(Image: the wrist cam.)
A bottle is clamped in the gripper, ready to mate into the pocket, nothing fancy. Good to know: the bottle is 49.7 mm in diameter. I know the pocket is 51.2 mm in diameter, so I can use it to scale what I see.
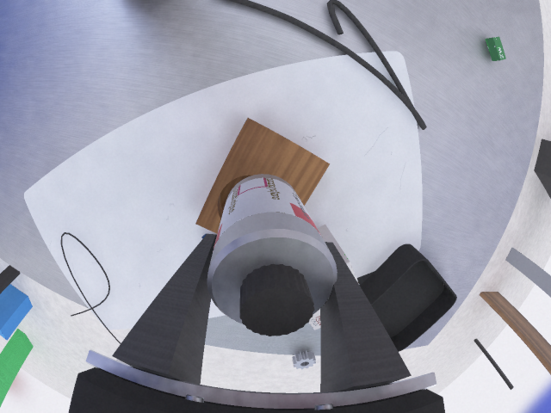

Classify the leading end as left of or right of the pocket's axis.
right

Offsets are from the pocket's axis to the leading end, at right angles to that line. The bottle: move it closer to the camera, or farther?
Farther

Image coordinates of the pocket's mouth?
(250, 207)

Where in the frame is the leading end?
(262, 209)

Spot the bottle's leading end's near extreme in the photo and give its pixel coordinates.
(261, 176)

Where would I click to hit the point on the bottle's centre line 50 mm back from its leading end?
(268, 249)

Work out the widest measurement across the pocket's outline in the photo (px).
66 px

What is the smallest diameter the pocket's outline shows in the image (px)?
61 px

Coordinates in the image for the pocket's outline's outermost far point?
(252, 236)

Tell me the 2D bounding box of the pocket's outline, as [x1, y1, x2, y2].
[217, 175, 283, 236]

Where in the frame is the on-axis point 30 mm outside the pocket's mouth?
(250, 224)

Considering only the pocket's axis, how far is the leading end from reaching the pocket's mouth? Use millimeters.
23.2 mm

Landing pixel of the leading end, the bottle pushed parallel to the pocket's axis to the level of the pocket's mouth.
(261, 198)
